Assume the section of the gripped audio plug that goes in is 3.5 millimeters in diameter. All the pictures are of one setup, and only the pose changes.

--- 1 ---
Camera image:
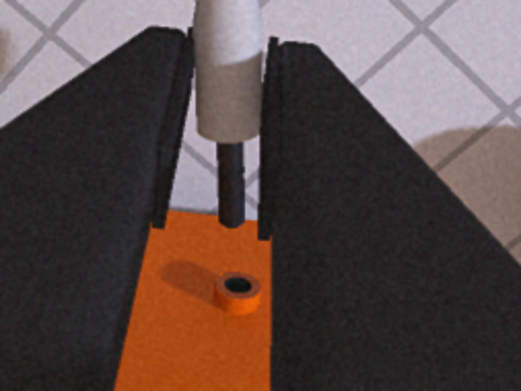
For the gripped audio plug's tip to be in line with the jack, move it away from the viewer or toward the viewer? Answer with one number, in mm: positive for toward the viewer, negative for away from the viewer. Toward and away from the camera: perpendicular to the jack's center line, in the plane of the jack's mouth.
+0.9
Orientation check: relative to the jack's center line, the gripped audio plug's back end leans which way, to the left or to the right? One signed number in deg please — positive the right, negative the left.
-7
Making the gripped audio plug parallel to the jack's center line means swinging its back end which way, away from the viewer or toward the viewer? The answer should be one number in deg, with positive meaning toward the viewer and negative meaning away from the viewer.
0

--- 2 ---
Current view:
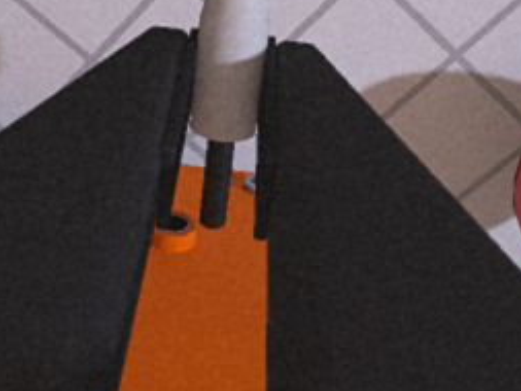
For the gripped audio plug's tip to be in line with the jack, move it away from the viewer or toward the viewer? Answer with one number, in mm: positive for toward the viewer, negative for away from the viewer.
-1.5
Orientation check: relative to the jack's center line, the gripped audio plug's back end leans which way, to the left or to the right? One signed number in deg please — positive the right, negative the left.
0
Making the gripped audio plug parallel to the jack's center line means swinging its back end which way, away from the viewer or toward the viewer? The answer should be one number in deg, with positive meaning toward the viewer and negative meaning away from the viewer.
+3
